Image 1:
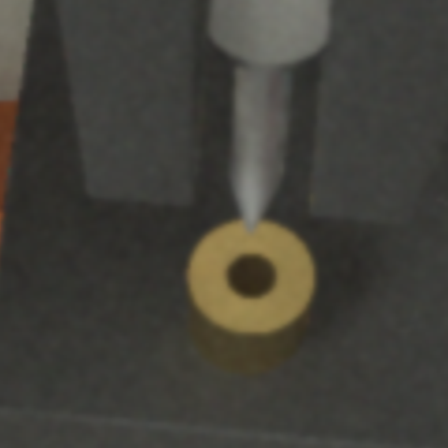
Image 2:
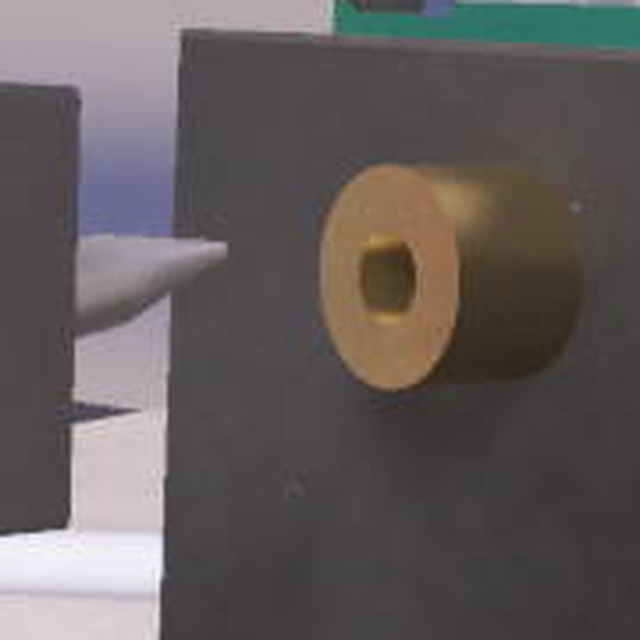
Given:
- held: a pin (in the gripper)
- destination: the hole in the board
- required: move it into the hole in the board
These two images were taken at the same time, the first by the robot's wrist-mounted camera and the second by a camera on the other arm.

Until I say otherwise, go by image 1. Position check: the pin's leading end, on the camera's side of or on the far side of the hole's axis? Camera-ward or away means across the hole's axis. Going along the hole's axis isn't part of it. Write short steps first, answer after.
Image 1: leading end at (250, 230), hole at (251, 276)
Image 2: leading end at (223, 248), hole at (386, 277)
Let g be the gap along the axis, d the offset away from image 1's camera, and s the offset to the right in image 1
s ≈ -0.6 mm
In image 1 it looks 4.5 mm out along the axis: 0.5 g + 0.87 d = 4.5
In image 2 it looks 9.5 mm out along the axis: 0.78 g + 0.08 d + 0.62 s = 9.5
Solving: g = 12.9 mm, d = -2.2 mm
=> Camera's side
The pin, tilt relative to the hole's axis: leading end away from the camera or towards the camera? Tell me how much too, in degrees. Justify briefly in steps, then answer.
If it were straight, the pin would be seen about 31° from end-on
It's seen about 43° from end-on
Its back end leans 43 - 31 = 12° away from the camera, so its leading end points towards the camera
=> 12° towards
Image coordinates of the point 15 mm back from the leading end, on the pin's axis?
(260, 119)
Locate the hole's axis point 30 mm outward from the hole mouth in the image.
(267, 112)
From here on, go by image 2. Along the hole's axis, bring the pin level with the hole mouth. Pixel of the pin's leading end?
(394, 244)
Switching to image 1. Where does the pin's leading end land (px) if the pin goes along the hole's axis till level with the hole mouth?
(244, 292)
